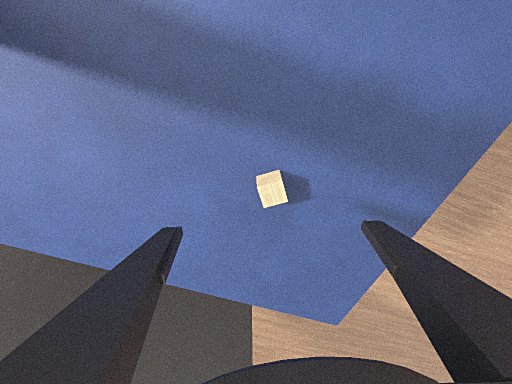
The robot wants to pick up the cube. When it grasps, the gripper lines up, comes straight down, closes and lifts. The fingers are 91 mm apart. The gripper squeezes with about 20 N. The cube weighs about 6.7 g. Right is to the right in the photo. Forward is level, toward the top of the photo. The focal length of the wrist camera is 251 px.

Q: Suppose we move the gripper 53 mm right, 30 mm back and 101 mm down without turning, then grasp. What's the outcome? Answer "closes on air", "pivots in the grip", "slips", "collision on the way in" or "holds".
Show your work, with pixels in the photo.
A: Open fingertips: [269, 189] and [367, 186]
Their height above the table: 10 mm
Way in: a finger hits the cube at [268, 197].
Answer: collision on the way in

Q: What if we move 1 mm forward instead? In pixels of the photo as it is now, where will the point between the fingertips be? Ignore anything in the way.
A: [272, 225]

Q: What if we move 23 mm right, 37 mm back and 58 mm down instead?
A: [293, 221]

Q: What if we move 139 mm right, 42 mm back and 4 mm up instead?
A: [506, 286]

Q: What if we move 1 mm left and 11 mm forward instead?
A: [272, 209]
